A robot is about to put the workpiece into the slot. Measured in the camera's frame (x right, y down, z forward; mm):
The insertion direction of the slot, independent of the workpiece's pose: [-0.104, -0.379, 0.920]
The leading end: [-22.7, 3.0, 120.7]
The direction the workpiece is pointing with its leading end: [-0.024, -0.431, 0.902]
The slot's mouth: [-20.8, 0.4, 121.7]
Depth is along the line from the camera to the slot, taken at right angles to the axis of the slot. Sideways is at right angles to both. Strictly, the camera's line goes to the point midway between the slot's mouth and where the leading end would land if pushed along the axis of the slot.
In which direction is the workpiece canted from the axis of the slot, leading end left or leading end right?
Right

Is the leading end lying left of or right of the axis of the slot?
Left

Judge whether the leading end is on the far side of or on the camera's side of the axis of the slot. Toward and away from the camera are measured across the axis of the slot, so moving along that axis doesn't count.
Far side

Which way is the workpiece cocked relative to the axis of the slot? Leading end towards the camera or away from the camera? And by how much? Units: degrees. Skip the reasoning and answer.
4° towards
